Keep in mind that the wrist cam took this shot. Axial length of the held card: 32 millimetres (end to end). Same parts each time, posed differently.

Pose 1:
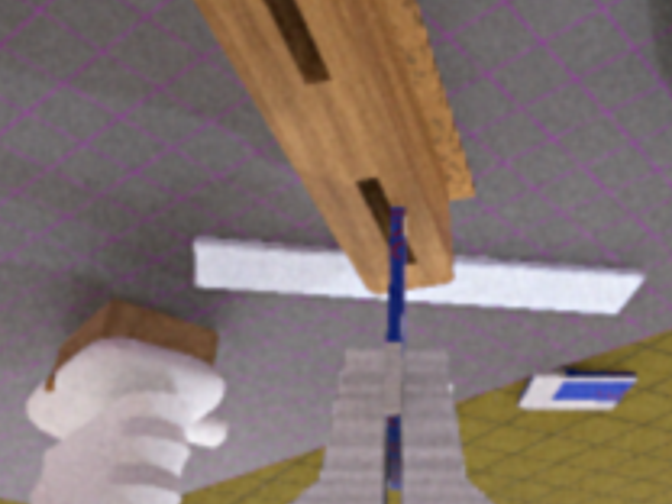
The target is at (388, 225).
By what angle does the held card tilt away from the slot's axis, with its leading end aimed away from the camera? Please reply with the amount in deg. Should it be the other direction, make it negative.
+4
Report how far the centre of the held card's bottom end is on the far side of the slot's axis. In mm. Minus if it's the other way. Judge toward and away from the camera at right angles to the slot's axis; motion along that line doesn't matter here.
+5
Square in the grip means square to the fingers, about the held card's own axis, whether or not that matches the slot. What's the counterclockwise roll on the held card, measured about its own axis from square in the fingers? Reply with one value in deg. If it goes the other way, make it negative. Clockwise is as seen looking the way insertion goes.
0
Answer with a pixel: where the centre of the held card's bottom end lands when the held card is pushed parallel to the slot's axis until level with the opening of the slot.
(399, 242)
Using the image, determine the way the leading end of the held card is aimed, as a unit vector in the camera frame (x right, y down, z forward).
[0.00, -0.65, 0.76]

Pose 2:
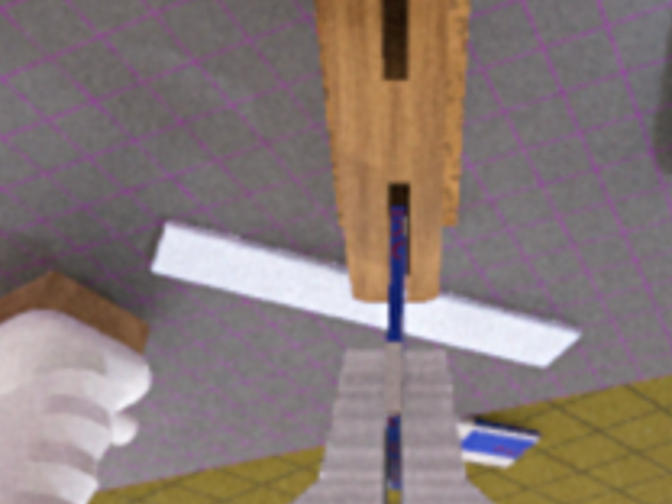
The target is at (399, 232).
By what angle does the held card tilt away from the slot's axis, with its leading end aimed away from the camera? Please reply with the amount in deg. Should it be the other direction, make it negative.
0
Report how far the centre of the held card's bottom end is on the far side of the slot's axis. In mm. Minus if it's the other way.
0
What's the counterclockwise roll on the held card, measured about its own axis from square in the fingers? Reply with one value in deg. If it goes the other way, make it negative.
0
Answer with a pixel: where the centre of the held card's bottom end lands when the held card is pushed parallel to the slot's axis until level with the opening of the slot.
(399, 232)
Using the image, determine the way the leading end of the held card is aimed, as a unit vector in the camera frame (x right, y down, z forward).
[0.00, -0.65, 0.76]

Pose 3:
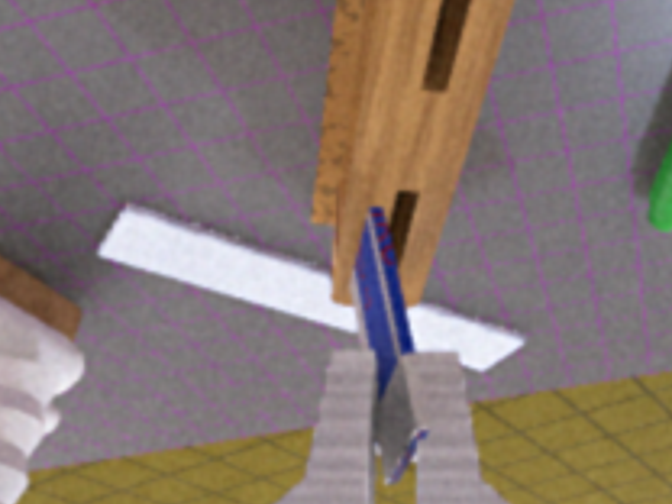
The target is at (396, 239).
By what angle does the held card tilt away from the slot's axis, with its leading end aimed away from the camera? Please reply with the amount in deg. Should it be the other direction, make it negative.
-6
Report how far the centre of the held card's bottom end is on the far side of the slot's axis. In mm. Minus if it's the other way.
-2
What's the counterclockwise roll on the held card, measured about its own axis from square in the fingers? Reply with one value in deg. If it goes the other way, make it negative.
-11
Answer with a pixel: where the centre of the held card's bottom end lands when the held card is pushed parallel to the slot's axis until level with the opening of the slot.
(365, 234)
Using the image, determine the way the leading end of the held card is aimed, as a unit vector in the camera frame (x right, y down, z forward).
[-0.22, -0.74, 0.64]

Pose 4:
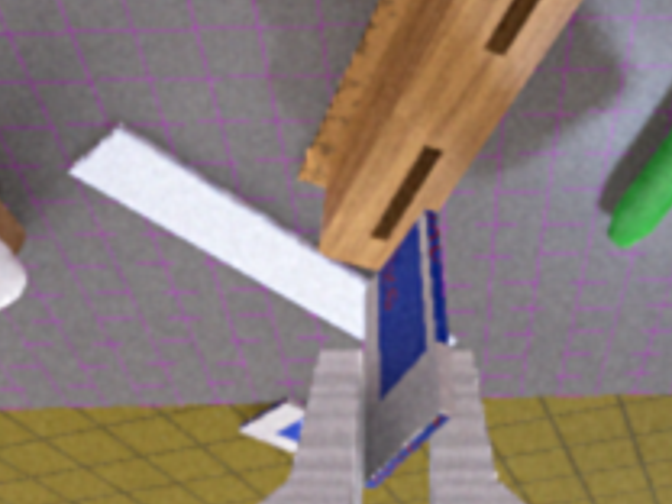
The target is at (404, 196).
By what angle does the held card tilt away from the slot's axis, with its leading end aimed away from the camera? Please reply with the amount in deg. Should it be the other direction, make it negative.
-1
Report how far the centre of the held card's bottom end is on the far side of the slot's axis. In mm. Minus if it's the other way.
+2
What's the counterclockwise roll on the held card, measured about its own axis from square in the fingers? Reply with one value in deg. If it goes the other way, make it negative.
-26
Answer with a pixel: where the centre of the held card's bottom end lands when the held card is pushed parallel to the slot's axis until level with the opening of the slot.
(398, 205)
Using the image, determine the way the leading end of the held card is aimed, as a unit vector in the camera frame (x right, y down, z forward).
[-0.05, -0.64, 0.76]

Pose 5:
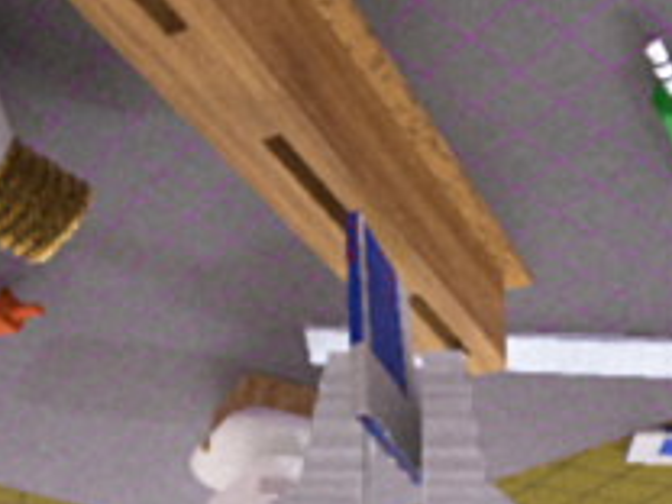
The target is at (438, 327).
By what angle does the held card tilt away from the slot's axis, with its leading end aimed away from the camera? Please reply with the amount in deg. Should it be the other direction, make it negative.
+4
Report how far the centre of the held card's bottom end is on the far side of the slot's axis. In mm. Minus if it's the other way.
-28
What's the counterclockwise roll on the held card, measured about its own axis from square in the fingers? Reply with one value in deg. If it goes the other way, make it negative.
+19
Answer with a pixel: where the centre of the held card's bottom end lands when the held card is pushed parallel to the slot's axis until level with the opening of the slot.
(379, 240)
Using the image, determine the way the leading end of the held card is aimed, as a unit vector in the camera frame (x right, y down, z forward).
[-0.10, -0.63, 0.77]

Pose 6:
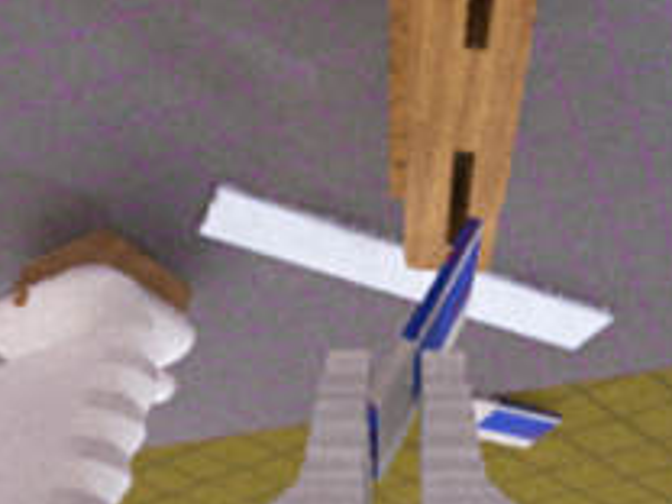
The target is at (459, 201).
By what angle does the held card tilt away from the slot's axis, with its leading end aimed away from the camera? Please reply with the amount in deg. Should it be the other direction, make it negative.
+3
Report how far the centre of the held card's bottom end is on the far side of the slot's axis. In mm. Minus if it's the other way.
+2
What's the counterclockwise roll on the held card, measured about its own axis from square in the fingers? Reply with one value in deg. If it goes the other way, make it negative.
-2
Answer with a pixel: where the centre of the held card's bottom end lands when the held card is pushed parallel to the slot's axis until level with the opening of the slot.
(469, 207)
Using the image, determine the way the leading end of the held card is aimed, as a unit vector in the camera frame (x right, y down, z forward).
[0.45, -0.57, 0.68]

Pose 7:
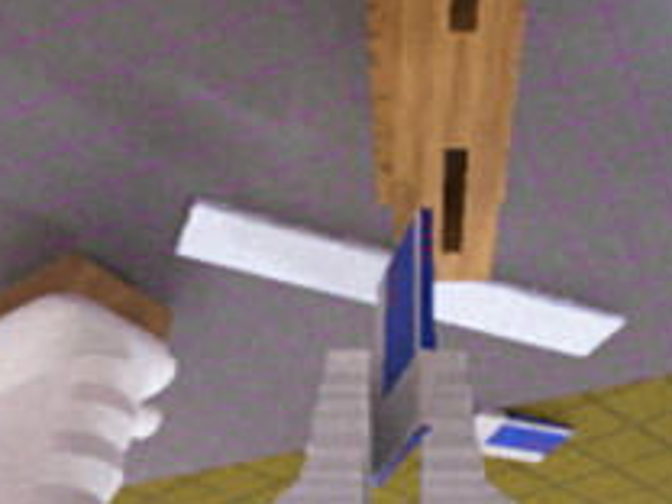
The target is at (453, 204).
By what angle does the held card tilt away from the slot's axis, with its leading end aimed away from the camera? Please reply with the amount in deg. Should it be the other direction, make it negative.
-3
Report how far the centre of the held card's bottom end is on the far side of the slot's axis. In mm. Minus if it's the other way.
+9
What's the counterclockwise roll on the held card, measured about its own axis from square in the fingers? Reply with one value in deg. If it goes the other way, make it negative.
-18
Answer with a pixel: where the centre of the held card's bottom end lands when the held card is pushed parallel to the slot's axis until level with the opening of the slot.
(402, 240)
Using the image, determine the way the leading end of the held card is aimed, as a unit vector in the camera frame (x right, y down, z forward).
[0.00, -0.69, 0.72]

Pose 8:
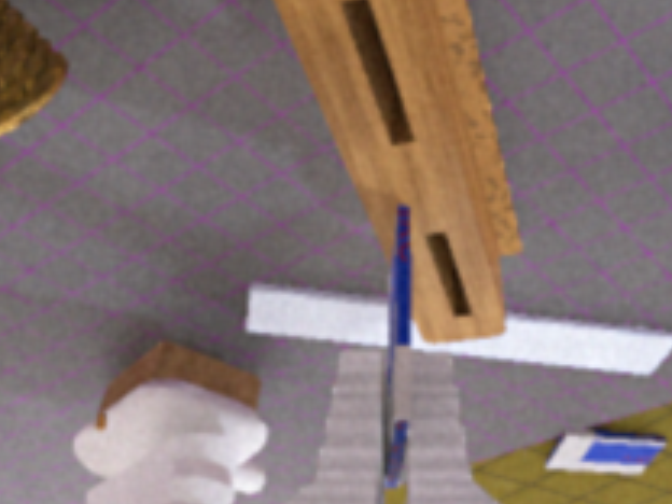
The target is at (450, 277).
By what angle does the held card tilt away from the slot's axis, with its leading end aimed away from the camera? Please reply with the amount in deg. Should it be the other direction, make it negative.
-2
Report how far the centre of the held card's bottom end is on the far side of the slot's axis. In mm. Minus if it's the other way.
-9
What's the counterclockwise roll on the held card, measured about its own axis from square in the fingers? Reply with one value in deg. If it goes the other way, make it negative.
-5
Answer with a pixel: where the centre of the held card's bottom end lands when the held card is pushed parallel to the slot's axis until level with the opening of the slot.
(399, 247)
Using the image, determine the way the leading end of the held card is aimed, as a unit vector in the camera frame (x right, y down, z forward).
[-0.01, -0.68, 0.73]
